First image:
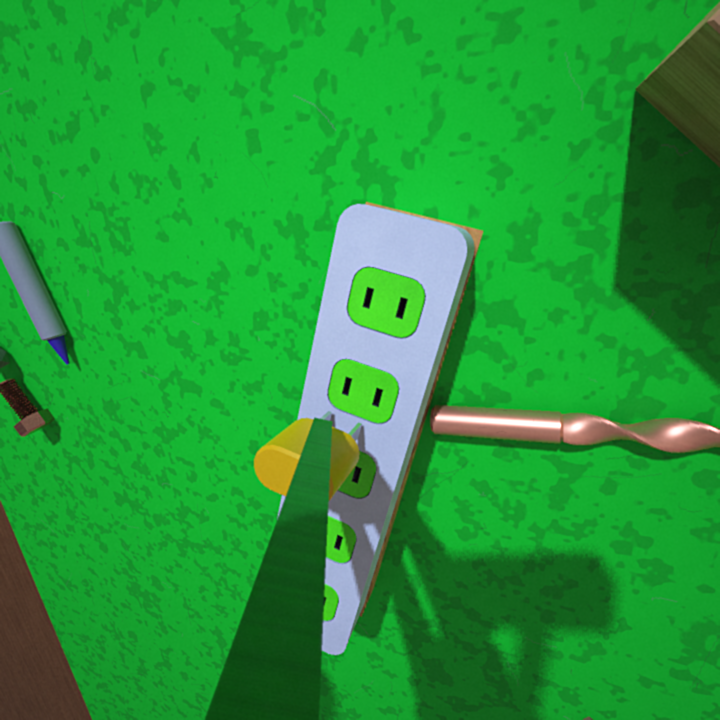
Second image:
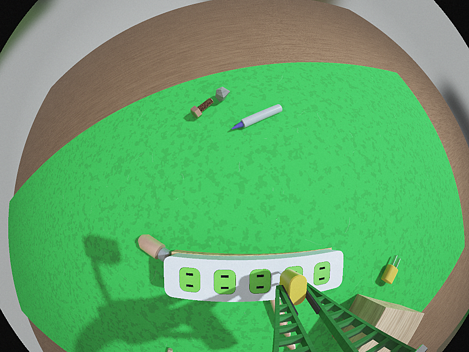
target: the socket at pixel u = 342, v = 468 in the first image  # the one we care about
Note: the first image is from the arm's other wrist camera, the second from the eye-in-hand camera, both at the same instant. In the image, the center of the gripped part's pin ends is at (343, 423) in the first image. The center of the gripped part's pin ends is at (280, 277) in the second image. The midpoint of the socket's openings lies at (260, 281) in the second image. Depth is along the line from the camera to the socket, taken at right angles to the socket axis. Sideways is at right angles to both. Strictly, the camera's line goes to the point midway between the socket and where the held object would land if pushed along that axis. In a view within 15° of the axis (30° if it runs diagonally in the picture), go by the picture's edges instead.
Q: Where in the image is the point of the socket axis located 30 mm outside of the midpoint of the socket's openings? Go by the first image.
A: (310, 511)
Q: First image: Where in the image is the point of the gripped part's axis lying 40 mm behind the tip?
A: (296, 472)
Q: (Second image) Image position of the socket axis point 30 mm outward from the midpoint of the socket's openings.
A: (266, 291)
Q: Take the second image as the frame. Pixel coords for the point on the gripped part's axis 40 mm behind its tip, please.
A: (296, 289)
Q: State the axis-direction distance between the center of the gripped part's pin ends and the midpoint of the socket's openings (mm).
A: 2 mm
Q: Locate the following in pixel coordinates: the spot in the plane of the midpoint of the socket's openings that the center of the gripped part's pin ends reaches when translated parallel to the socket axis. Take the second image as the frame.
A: (280, 277)
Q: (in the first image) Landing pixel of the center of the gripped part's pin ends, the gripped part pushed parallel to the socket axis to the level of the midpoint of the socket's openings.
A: (345, 421)
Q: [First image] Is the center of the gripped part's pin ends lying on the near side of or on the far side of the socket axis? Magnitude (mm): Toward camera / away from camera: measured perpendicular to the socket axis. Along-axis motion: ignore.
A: near side, 18 mm
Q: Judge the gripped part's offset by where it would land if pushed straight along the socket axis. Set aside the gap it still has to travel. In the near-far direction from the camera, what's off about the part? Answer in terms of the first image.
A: It's too near the camera.
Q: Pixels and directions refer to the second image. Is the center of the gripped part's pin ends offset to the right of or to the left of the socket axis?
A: right
